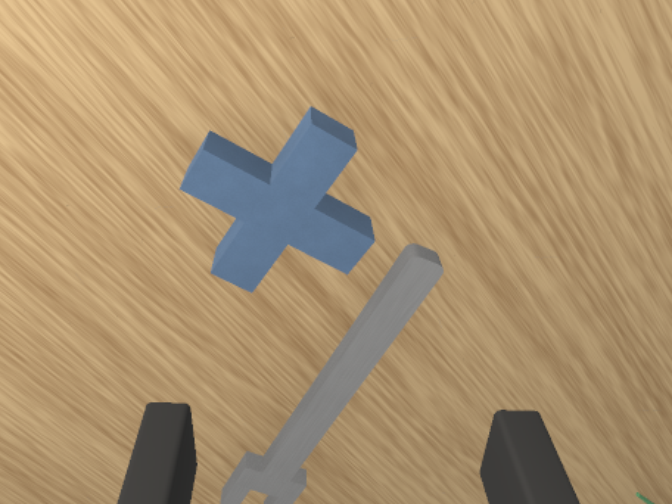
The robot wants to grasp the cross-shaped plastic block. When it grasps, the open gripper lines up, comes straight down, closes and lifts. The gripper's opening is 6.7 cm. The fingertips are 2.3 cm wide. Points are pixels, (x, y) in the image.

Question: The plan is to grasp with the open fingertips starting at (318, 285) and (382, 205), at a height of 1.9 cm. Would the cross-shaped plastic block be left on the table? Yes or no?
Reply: No
